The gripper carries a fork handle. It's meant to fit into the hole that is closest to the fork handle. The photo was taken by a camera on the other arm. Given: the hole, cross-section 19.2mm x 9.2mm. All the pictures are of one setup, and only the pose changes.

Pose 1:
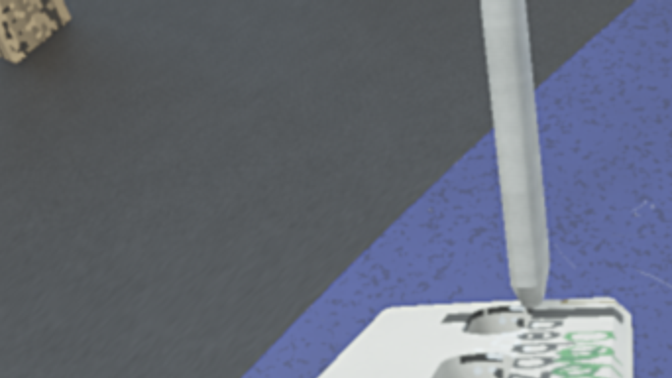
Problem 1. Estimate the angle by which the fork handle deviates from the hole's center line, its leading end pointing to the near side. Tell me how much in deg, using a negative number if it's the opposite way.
-5.9

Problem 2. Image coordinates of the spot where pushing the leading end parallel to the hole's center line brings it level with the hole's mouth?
(534, 310)

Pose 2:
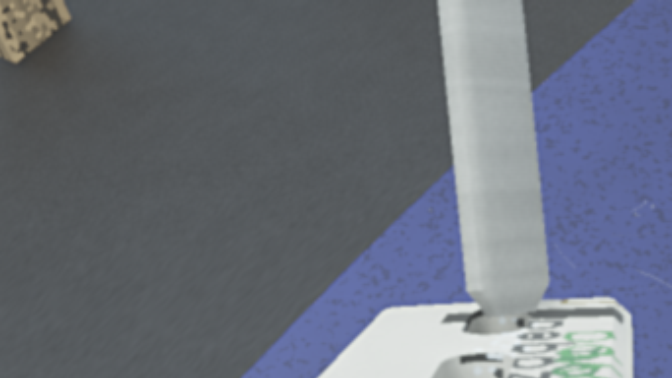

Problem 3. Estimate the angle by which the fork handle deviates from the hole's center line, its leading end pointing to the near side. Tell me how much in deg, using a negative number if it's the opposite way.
9.1

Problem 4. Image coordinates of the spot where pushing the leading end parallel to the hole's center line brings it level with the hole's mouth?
(512, 318)

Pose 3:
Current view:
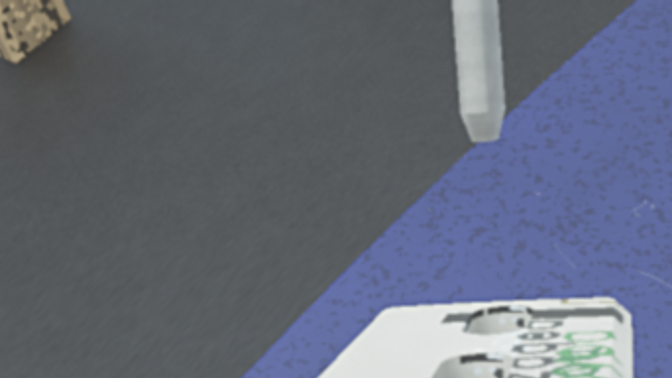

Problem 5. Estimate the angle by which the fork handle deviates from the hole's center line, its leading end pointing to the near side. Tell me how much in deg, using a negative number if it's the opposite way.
0.0

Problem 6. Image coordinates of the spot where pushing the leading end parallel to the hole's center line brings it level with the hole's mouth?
(498, 319)

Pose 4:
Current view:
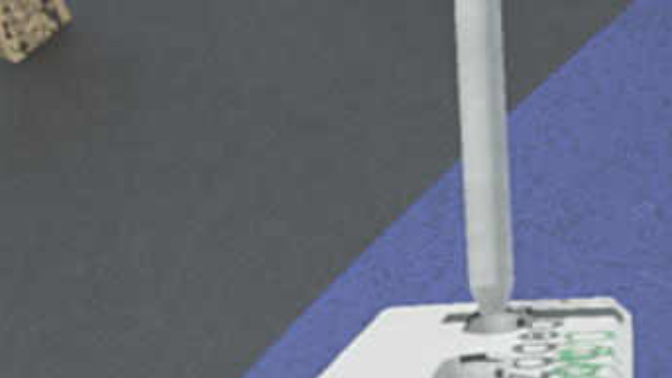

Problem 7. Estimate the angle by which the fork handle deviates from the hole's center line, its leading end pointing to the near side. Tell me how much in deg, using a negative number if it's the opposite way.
8.3

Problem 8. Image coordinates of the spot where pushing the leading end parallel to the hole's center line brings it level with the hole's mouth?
(494, 325)

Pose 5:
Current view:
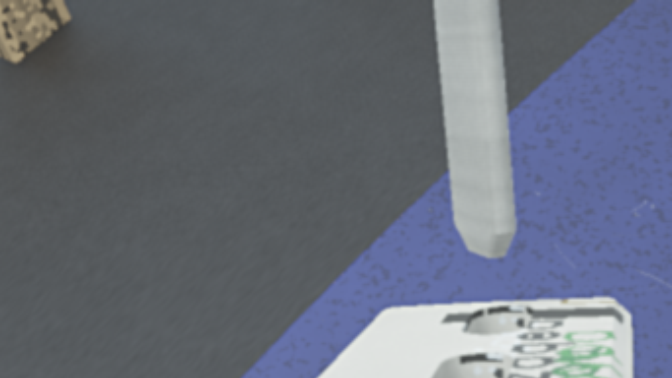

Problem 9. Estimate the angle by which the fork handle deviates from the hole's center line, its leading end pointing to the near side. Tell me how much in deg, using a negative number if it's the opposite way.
-3.7

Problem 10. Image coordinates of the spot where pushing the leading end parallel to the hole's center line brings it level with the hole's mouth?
(491, 310)

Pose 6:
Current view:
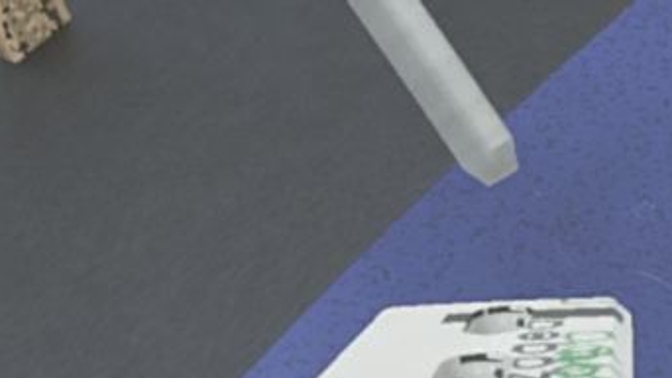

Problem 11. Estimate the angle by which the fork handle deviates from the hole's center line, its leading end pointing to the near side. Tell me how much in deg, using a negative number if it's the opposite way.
3.4

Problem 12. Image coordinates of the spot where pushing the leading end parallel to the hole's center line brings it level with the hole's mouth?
(512, 322)

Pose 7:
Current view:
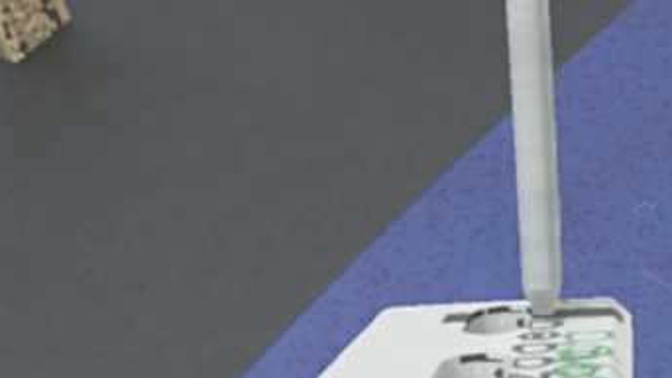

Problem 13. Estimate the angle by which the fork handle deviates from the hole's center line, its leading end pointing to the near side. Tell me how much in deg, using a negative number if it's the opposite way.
2.0

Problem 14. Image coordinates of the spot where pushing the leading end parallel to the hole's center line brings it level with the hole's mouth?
(545, 317)

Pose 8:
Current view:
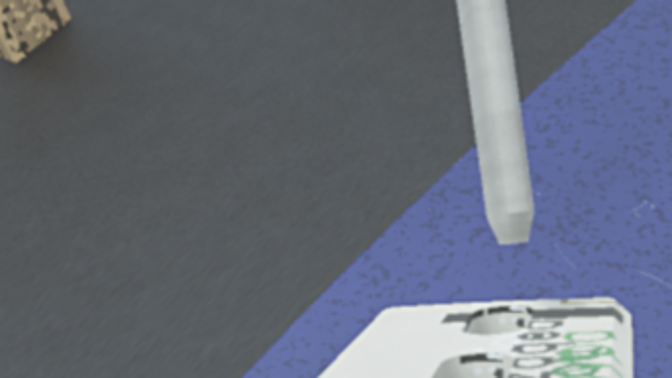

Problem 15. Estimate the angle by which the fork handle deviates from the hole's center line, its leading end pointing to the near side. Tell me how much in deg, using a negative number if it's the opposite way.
7.9

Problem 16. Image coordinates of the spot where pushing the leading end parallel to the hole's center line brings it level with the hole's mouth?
(518, 323)
